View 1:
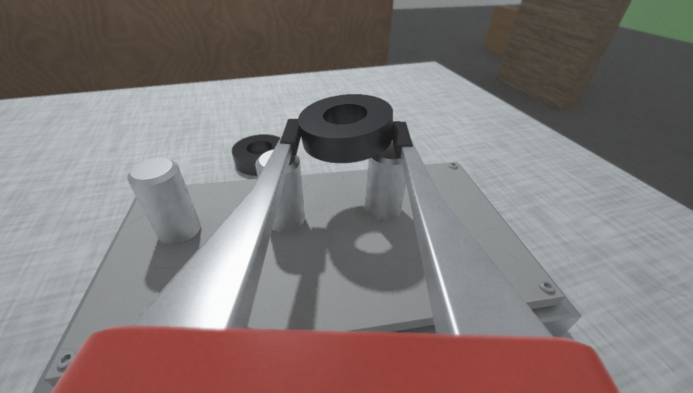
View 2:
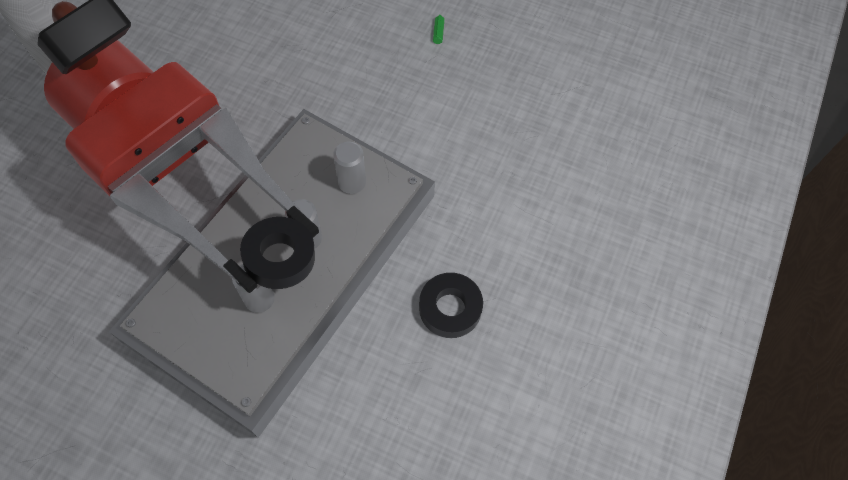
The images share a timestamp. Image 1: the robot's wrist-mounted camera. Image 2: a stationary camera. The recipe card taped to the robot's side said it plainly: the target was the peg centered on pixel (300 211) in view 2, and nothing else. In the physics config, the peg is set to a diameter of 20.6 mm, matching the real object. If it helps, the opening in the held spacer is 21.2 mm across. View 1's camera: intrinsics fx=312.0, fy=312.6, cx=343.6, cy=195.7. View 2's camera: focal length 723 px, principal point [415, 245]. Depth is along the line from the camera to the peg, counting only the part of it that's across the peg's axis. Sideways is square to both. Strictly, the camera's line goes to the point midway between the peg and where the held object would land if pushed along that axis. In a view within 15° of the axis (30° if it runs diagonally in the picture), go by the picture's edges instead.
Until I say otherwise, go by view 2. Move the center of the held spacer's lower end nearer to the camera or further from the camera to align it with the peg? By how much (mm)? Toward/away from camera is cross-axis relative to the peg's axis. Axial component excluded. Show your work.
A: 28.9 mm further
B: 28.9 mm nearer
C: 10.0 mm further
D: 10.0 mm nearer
View 2: bottom at [279, 257], peg at [300, 211]
View 1: bottom at [347, 137], peg at [277, 158]
Let g be the gap along the axis, d the offset away from view 2's camera, and s the offset to the right in view 2
s ≈ -21.7 mm
In view 2 it looks -24.7 mm out along the axis: 0.49 g + 0.87 d + 0.04 s = -24.7
In view 1 it looks 6.3 mm out along the axis: 0.84 g - 0.4 d + 0.35 s = 6.3
Solving: g = 2.8 mm, d = -28.9 mm
Answer: A

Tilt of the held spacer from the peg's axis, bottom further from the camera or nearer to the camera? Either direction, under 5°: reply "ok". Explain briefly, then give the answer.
If it were straight, the held spacer would be seen about 27° from end-on
It's seen about 30° from end-on
Its back end leans 30 - 27 = 3° further from the camera, so its bottom points nearer to the camera
Answer: ok

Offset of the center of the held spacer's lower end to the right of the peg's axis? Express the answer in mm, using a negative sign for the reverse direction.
-21.7
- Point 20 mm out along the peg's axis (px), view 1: [271, 118]
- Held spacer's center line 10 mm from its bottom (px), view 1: [345, 119]
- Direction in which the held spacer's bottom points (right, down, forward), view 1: [0.09, 0.76, 0.65]
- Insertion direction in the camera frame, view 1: [-0.02, 0.77, 0.64]
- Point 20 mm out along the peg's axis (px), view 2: [296, 196]
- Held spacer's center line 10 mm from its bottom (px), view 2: [277, 249]
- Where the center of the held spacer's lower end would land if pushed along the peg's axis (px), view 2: [279, 259]
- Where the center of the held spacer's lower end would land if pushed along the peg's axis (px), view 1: [347, 142]

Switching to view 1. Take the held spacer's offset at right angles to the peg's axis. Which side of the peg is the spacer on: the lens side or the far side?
the far side

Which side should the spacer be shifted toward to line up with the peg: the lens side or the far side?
the lens side

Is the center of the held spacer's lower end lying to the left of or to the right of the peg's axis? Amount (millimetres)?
34.1 mm right

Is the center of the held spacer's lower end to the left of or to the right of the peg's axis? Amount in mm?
34.1 mm right
